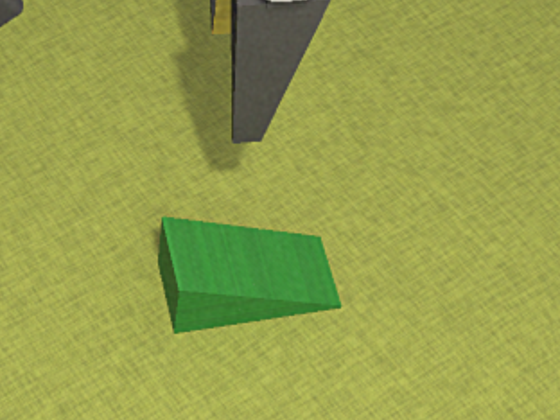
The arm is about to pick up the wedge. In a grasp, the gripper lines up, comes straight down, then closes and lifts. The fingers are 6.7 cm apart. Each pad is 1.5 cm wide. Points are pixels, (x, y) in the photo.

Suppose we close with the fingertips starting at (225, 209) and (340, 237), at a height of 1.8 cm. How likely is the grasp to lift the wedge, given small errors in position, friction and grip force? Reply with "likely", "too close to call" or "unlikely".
unlikely
